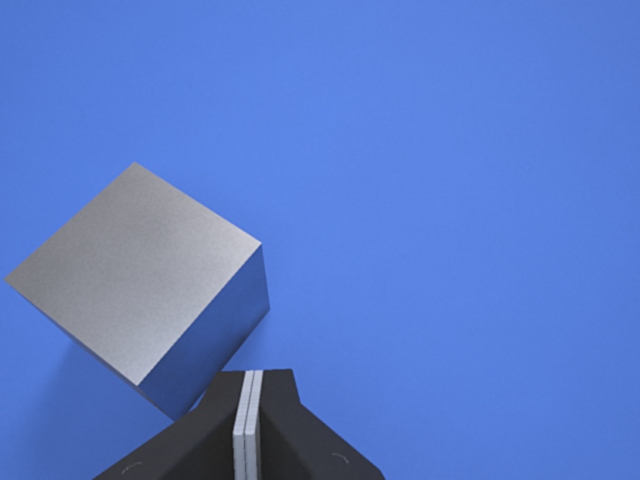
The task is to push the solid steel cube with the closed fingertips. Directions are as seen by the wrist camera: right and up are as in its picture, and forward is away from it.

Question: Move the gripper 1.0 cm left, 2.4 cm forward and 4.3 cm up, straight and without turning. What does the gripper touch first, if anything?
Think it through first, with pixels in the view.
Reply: Path of the gripper's tip: (256, 409) to (233, 255)
Height above the table: 3.5 cm to 3.5 cm
After 1.6 cm, a finger hits the solid steel cube at (210, 318).
Answer: The solid steel cube

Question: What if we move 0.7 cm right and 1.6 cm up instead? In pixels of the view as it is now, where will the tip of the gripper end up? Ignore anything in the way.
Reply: (282, 352)
